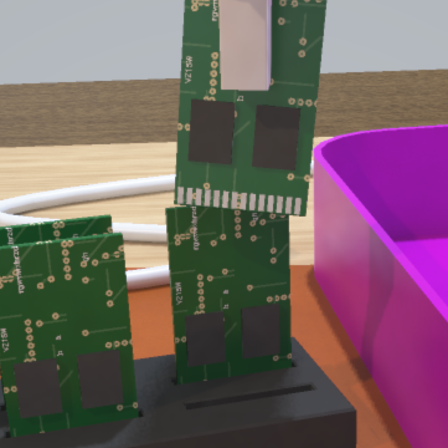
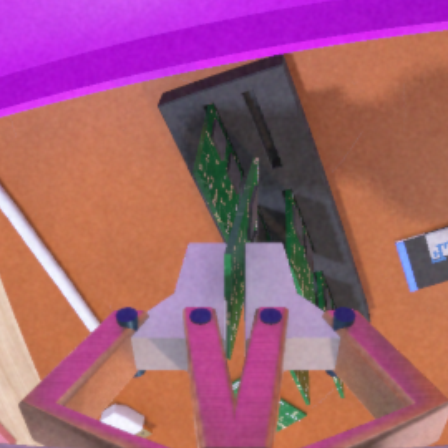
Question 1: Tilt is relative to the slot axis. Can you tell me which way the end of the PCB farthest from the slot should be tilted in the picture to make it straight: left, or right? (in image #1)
Left
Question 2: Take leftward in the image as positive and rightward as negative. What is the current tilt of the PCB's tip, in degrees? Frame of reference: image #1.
6°
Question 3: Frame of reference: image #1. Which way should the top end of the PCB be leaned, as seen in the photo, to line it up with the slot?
Left
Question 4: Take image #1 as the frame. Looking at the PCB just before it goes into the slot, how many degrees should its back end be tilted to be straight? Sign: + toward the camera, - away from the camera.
+5°
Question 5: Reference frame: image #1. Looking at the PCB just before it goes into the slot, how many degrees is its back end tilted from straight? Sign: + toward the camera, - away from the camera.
-5°
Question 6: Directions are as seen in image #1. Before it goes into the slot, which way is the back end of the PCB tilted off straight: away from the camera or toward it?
The back end is tilted 5° away from the camera.
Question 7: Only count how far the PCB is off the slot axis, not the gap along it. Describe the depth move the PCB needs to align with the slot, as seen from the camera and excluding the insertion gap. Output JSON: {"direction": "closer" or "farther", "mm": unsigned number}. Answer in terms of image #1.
{"direction": "closer", "mm": 1.7}
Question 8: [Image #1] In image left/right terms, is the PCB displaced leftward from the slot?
Yes
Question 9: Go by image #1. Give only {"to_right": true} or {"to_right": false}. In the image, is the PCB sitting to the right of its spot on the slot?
{"to_right": false}
